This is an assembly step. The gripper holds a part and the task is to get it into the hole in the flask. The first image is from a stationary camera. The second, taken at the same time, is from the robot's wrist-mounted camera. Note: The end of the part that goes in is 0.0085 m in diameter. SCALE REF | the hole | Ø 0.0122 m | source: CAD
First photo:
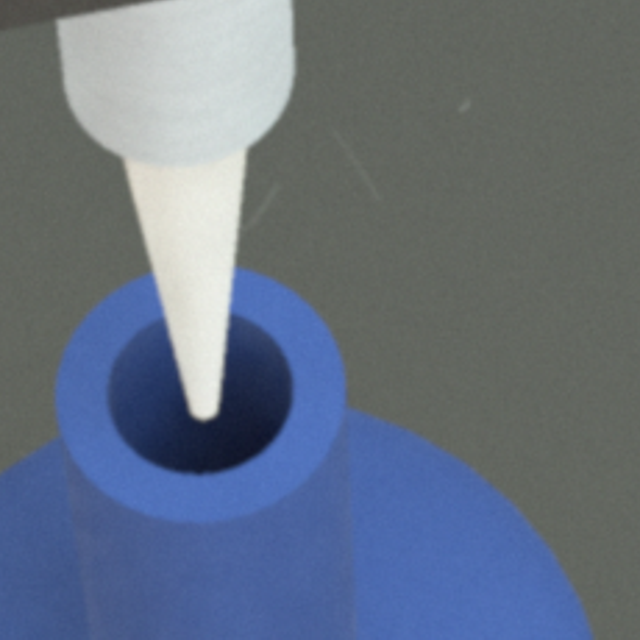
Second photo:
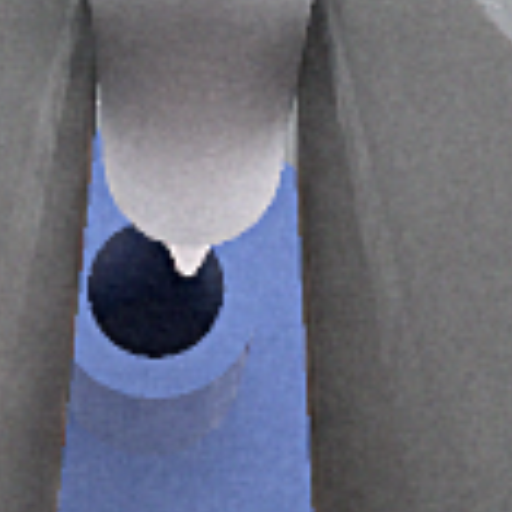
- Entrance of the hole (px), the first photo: [200, 391]
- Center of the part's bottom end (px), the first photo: [204, 406]
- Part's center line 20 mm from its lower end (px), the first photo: [191, 245]
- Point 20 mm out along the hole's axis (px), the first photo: [185, 236]
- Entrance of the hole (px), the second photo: [155, 287]
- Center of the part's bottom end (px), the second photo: [187, 265]
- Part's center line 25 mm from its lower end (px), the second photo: [190, 202]
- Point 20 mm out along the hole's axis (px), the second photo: [159, 241]
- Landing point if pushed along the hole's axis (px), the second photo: [186, 273]
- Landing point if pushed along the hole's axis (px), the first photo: [206, 432]

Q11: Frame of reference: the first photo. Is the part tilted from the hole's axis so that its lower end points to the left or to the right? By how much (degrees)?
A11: 0.6 degrees left

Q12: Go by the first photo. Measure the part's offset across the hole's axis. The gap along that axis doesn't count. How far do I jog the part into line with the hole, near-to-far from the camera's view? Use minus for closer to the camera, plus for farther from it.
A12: +3.0 mm

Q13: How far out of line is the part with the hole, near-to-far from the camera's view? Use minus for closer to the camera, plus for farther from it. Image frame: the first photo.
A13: -3.0 mm
